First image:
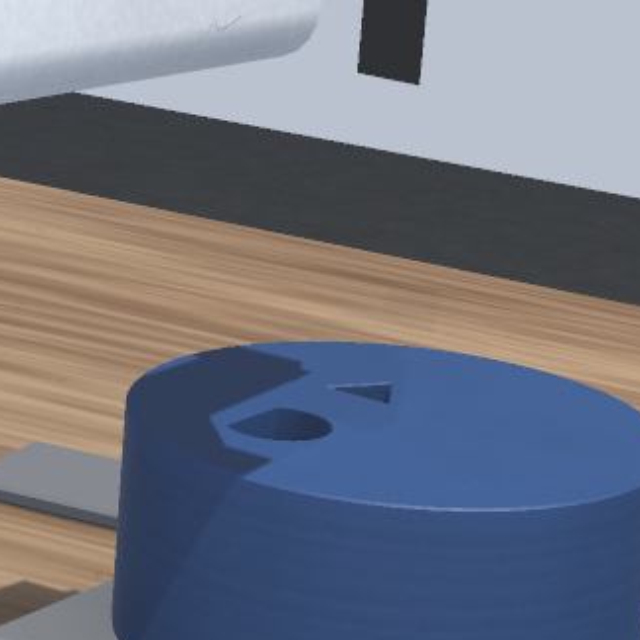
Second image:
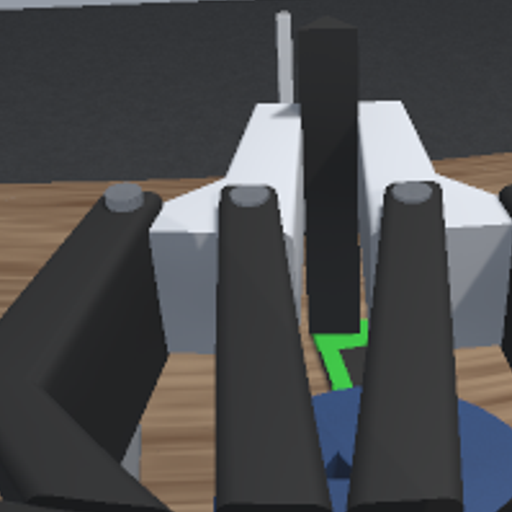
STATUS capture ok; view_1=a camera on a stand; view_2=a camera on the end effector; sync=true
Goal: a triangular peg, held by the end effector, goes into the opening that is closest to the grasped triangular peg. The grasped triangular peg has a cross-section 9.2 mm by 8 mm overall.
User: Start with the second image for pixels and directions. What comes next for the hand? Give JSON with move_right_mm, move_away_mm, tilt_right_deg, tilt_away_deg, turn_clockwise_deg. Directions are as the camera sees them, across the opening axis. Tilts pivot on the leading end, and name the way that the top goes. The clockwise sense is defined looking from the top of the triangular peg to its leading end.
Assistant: {"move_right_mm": 0.0, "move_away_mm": 0.0, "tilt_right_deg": 0, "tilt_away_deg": 0, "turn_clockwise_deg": 0}

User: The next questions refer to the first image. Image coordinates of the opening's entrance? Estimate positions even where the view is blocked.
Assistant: [368, 390]

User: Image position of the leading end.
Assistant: [399, 77]

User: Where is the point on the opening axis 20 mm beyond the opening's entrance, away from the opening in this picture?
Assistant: [383, 241]

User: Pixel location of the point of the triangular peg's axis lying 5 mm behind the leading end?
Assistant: [402, 37]

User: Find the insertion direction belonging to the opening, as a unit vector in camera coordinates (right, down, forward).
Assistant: [-0.10, 0.94, 0.33]

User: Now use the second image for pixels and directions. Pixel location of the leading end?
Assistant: [334, 325]

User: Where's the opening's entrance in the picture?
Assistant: [337, 469]

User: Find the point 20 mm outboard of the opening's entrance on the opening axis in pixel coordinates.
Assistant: [336, 406]

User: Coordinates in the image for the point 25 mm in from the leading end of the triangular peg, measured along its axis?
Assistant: [331, 209]

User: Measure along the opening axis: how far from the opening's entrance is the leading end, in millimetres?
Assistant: 41 mm

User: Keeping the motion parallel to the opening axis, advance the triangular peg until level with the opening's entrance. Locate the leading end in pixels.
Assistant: [337, 469]

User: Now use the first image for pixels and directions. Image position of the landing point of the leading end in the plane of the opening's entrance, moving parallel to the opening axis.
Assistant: [368, 390]
